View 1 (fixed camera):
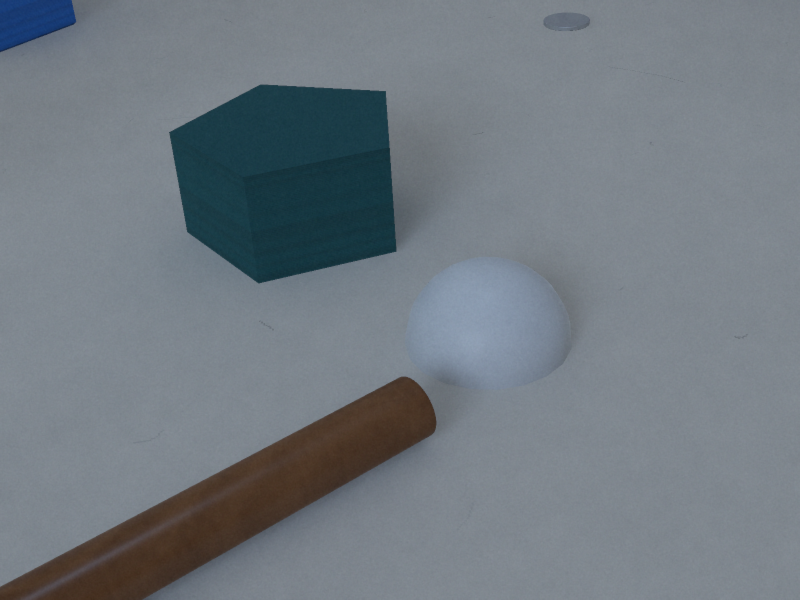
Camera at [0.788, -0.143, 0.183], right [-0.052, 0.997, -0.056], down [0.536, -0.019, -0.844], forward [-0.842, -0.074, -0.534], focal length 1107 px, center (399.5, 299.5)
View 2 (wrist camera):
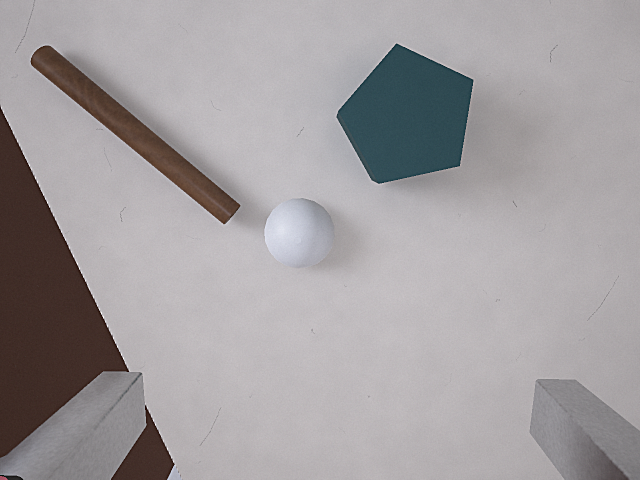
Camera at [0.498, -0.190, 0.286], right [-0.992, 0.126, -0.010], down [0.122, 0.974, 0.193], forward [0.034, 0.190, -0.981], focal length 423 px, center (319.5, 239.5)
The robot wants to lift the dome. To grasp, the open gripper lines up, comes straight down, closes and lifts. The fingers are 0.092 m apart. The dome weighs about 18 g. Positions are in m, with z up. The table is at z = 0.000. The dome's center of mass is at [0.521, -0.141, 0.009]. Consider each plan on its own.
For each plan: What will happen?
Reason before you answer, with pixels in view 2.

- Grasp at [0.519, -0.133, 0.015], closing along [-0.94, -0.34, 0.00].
Open fingertips: [242, 279] and [367, 217]
Their height above the table: 0.015 m
Way in: clear.
The fingers overlap it by 0.009 m from their tips.
They meet a corner or a slope.
That's too steep for friction to hold.
Answer: It slips out of the fingers as they lift.

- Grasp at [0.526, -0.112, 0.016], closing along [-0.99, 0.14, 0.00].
Open fingertips: [228, 279] and [366, 281]
Their height above the table: 0.016 m
Way in: clear.
Between the pads: nothing. They close 0.004 m to the side of it.
Answer: The fingers miss it, and close on air.
